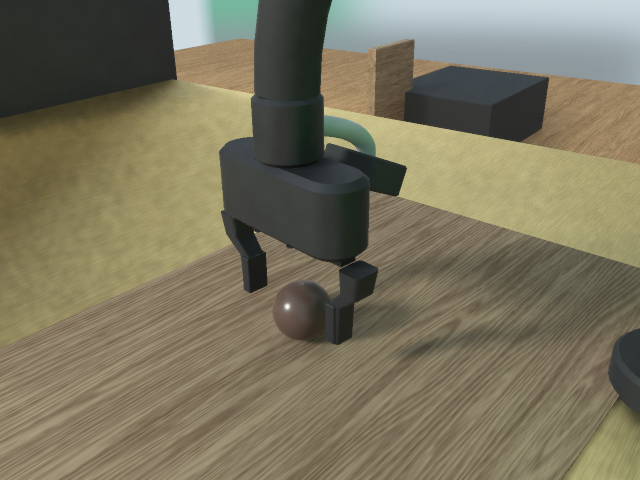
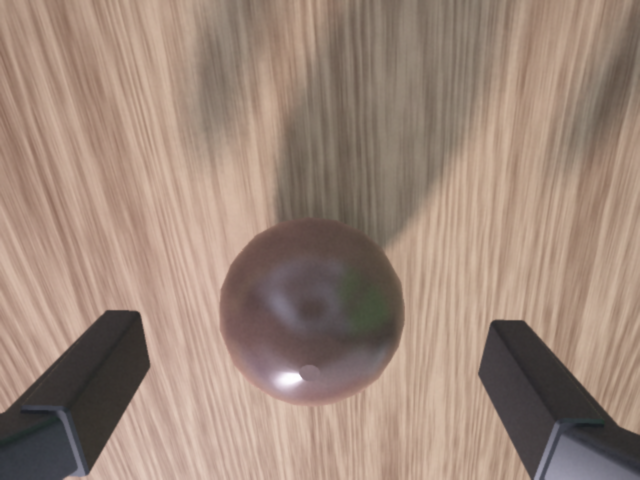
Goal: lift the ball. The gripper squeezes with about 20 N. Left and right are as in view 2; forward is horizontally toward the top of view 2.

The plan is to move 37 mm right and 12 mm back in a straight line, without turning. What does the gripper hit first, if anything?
The ball
